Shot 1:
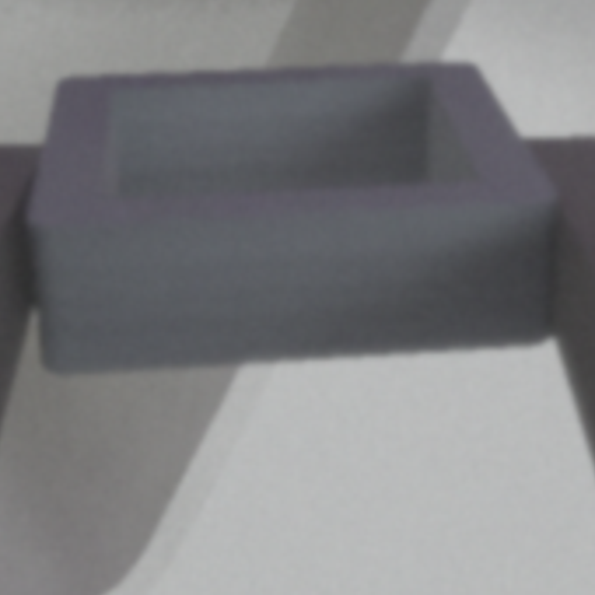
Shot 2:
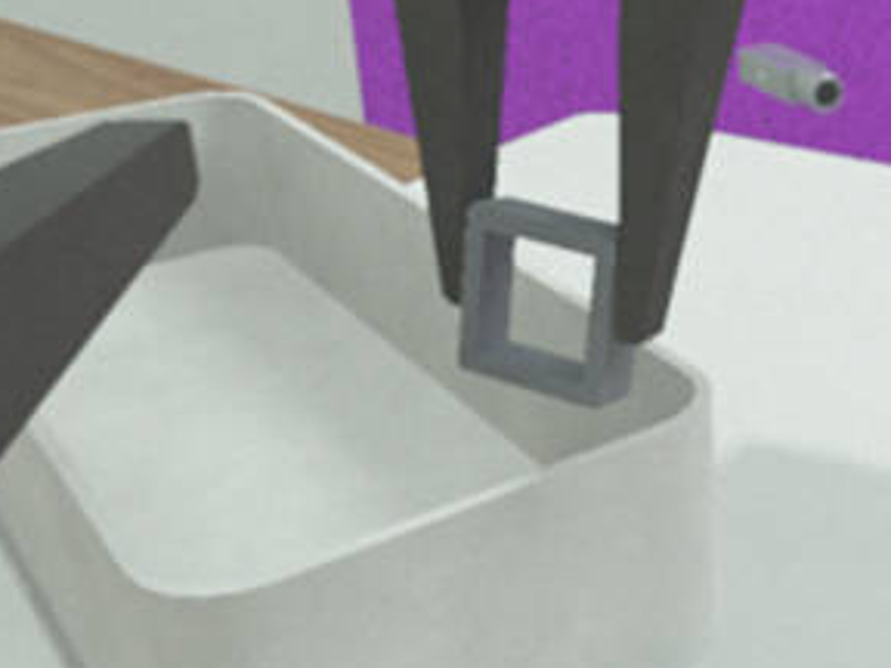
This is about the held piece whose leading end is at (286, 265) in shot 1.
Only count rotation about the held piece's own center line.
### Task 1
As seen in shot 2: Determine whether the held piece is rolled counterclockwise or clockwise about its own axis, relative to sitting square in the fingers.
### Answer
Clockwise

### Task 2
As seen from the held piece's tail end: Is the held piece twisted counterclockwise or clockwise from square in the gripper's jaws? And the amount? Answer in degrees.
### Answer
Counterclockwise, 3 degrees
